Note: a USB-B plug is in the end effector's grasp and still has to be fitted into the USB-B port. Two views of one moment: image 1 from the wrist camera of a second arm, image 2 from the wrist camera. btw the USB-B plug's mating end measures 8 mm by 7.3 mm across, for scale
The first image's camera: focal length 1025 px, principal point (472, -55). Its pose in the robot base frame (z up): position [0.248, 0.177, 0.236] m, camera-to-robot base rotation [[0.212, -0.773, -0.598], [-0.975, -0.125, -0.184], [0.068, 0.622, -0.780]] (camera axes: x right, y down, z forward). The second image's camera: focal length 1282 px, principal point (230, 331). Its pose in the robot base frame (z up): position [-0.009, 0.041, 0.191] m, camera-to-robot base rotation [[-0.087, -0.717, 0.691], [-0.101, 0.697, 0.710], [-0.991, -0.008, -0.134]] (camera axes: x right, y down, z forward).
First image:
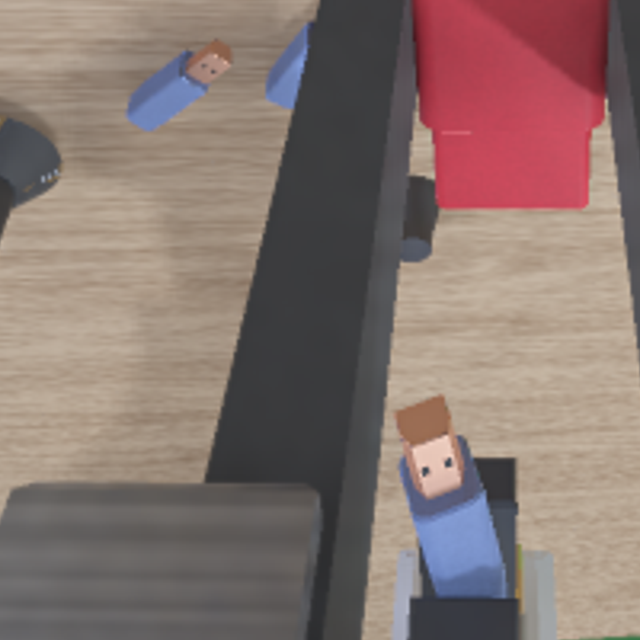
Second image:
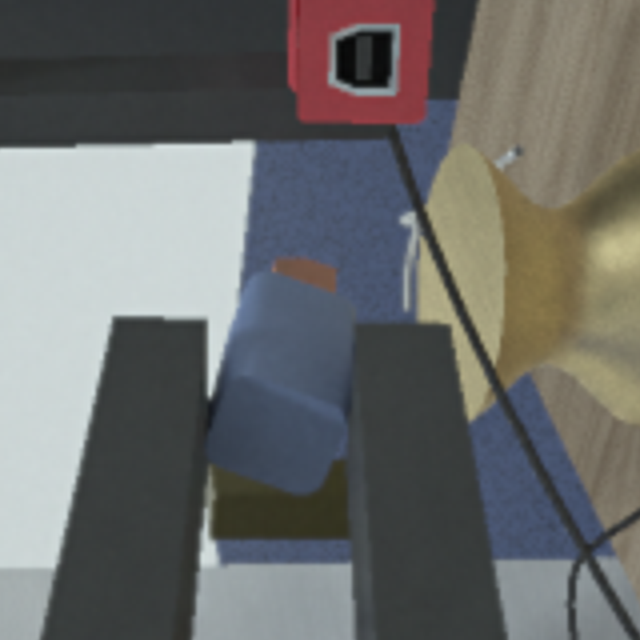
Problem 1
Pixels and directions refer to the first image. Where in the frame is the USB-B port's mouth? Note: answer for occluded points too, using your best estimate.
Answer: (511, 158)

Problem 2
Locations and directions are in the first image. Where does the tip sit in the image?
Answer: (423, 420)

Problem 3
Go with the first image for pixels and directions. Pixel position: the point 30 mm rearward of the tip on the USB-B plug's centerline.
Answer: (460, 548)

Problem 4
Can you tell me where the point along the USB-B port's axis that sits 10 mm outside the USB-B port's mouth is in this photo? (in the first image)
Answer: (512, 213)

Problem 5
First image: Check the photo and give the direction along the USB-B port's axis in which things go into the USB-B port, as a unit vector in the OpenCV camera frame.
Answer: [-0.03, -0.87, -0.50]

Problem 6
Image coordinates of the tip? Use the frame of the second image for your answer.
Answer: (297, 287)

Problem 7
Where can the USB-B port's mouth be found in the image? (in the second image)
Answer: (364, 59)

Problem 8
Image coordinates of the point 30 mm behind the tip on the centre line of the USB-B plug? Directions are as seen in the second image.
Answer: (281, 394)

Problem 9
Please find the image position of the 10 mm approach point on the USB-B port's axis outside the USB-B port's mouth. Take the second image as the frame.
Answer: (367, 85)

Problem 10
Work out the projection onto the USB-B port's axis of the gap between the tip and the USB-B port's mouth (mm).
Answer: 42.3 mm

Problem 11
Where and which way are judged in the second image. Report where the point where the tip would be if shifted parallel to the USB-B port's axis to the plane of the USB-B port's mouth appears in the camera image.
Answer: (297, 145)

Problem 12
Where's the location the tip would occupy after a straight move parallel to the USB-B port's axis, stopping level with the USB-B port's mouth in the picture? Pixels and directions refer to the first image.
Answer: (406, 208)

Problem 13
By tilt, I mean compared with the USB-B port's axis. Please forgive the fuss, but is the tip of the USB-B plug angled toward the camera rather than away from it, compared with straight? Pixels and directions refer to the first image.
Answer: No

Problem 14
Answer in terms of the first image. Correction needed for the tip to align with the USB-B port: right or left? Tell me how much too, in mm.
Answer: right, 14.0 mm

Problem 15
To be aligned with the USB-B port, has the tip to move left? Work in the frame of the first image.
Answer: no

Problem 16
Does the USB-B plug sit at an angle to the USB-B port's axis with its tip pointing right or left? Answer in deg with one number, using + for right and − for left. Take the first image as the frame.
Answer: -8.6

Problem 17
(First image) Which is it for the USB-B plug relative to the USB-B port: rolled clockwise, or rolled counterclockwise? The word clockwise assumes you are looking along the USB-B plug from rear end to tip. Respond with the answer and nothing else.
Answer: clockwise

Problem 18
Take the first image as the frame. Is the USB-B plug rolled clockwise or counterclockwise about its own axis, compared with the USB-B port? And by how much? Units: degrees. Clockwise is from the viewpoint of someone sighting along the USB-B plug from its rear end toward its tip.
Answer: clockwise, 18.7°

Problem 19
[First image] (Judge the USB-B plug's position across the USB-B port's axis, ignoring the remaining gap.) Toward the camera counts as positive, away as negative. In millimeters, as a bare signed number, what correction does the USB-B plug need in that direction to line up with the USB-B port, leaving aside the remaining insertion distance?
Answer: -8.4

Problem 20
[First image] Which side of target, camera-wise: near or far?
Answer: Near.

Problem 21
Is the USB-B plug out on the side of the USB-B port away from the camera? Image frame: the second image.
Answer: Yes

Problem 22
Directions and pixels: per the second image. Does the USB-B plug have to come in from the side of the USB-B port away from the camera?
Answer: Yes
